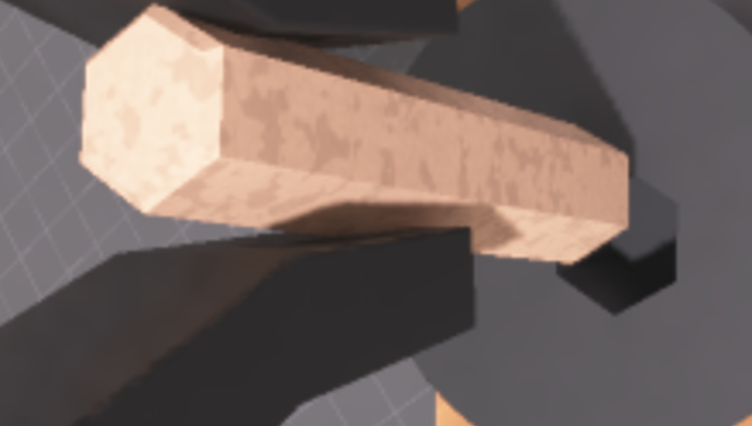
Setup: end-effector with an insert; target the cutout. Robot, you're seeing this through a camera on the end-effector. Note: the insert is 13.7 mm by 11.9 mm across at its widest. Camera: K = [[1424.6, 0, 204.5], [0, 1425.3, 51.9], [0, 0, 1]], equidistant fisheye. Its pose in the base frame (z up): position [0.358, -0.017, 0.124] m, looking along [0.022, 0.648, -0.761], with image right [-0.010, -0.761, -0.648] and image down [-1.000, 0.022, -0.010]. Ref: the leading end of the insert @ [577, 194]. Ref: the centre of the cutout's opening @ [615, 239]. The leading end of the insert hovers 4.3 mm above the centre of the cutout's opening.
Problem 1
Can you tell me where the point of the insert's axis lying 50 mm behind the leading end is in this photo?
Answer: [271, 131]
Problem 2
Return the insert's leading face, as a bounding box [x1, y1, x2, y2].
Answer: [532, 139, 623, 249]
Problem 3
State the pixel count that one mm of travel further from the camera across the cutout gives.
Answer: 8.9
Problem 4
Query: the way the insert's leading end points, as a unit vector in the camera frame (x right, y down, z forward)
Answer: [0.64, 0.17, 0.75]
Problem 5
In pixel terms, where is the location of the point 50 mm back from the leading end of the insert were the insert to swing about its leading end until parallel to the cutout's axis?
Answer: [268, 245]
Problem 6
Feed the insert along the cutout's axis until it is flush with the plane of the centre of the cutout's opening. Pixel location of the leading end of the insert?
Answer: [595, 191]
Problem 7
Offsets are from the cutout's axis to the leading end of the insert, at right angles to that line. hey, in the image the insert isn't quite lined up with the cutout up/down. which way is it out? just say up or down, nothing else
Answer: up
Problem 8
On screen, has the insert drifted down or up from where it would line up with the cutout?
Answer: Up
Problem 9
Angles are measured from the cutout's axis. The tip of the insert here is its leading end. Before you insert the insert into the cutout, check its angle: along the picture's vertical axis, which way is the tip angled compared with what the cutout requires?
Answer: Down
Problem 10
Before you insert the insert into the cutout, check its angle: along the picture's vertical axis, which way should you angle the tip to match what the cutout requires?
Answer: Up
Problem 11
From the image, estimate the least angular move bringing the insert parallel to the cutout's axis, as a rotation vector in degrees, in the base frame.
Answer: [0, -9, 0]
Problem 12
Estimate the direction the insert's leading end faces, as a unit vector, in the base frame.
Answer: [-0.16, 0.00, -0.99]
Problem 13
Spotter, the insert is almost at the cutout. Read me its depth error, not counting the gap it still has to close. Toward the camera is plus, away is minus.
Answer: -1 mm
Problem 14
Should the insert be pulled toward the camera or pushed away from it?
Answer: pulled
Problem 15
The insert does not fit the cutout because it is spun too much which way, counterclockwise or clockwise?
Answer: counterclockwise
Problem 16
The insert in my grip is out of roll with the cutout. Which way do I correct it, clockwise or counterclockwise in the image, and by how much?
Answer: Clockwise, by 4°.
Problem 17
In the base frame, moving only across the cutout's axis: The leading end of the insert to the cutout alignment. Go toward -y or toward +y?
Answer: -y
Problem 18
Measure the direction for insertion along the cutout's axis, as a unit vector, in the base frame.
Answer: [0.00, 0.00, -1.00]
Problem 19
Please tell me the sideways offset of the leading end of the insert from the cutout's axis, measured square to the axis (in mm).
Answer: 5 mm
